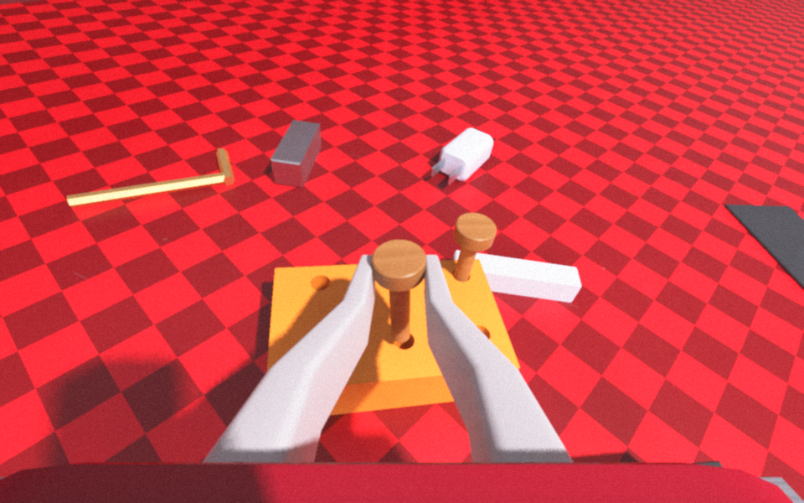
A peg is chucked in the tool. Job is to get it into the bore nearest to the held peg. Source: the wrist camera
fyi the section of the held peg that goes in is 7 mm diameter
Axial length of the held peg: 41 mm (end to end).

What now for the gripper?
Swing the peg's tail end 6 degrees right, pivoting on its tip. Move the peg 2 mm right and 1 mm away from the camera. Then guide it straight in.
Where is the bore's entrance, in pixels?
(404, 340)
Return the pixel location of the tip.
(400, 334)
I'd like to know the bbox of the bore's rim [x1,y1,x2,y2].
[393, 331, 414, 349]
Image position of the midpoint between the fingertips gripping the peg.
(399, 275)
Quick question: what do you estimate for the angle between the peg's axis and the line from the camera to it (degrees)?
34 degrees
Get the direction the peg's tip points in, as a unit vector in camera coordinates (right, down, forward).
[0.00, 0.71, 0.71]
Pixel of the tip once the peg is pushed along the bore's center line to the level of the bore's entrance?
(399, 342)
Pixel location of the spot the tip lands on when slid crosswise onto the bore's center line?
(405, 332)
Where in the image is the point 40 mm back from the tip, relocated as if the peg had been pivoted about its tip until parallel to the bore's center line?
(413, 262)
